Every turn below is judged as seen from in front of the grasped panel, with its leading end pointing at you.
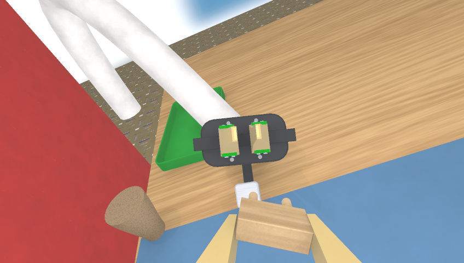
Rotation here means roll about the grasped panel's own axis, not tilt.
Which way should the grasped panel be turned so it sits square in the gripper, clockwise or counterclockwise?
clockwise
